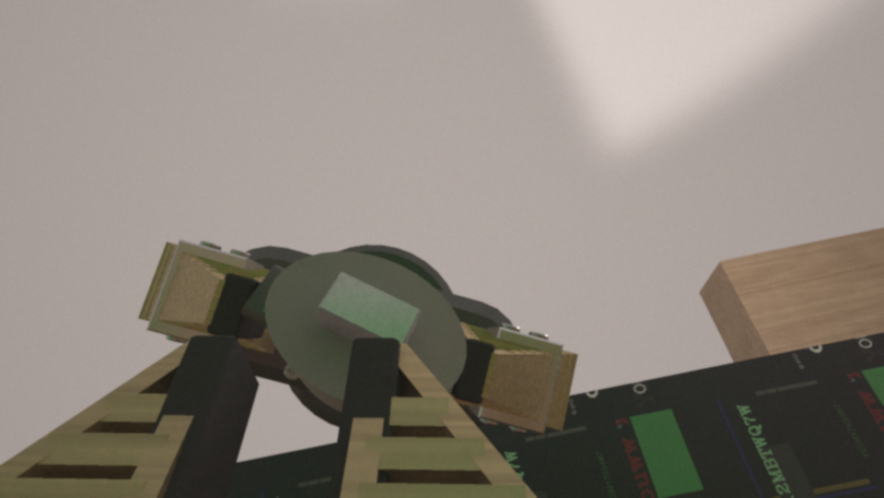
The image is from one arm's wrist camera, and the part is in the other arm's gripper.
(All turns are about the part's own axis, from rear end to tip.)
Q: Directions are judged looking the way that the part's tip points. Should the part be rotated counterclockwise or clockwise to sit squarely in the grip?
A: clockwise
